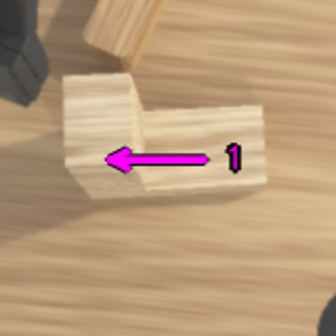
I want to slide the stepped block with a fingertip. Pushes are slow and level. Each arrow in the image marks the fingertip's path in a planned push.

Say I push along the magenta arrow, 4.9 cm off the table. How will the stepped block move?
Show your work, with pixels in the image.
The push goes from (204, 159) to (110, 159).
In the image, it goes mostly left.
The center of mass is at (140, 144). Projected to the push's height, it's at (135, 133).
The push's line passes below the center of mass.
Pushing left, below the center of mass, turns it clockwise.
Answer: It slides, and turns clockwise by about 30° (seen from above).
